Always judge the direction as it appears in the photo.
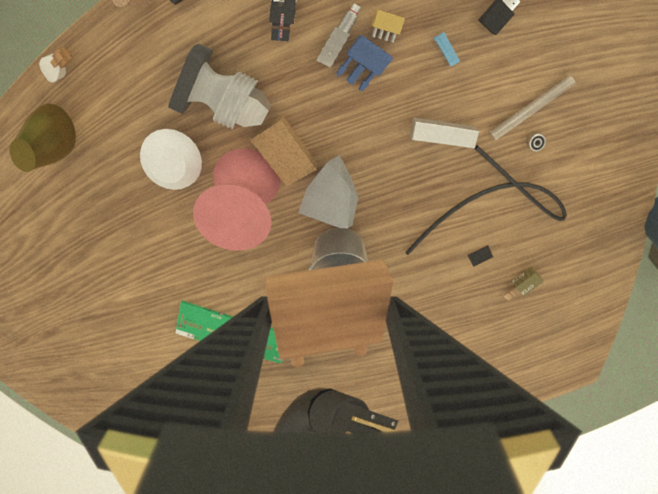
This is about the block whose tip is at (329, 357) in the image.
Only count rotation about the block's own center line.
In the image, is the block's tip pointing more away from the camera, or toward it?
Away

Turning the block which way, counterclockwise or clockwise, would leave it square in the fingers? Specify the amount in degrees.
Clockwise, 11.3 degrees
